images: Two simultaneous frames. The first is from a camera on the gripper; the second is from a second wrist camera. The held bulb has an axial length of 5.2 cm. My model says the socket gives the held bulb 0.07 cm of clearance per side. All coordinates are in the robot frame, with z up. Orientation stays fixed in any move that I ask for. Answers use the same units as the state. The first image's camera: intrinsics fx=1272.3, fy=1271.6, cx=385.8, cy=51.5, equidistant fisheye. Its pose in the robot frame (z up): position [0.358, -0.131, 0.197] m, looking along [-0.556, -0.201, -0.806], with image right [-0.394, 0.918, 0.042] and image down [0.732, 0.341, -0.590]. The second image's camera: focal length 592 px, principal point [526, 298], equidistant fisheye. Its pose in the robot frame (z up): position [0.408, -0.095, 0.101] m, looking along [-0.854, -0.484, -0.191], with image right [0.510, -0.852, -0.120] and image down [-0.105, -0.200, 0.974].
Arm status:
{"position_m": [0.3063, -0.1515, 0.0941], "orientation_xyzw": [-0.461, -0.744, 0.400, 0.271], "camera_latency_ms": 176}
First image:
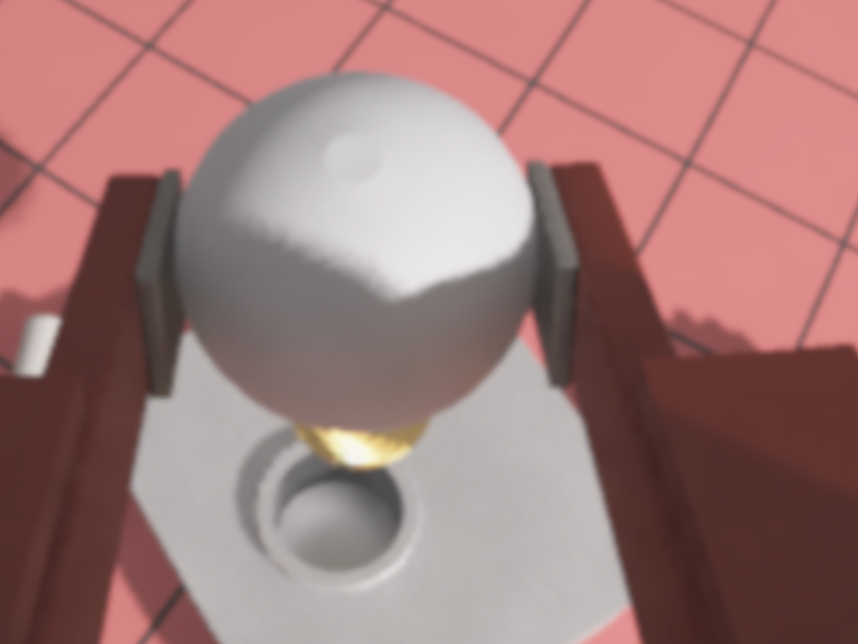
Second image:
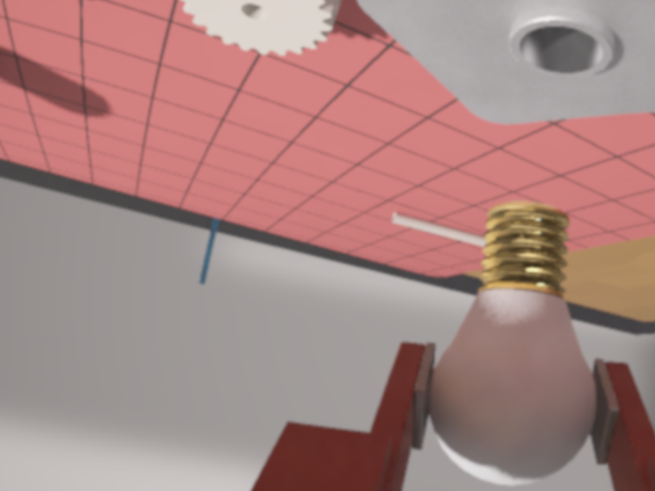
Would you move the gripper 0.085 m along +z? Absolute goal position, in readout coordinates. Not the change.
[0.3063, -0.1515, 0.1791]

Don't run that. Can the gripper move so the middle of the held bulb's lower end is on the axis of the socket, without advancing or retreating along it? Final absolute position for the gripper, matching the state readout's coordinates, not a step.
[0.3090, -0.1527, 0.0941]
